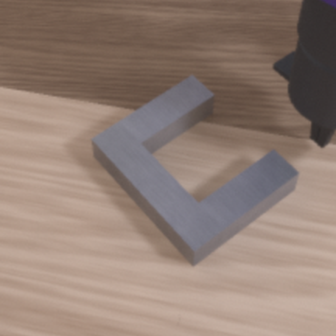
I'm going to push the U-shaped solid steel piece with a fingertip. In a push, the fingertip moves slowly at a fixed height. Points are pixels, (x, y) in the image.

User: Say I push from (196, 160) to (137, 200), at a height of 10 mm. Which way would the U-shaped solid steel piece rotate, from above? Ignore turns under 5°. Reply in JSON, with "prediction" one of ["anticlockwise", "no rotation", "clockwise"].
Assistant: {"prediction": "no rotation"}
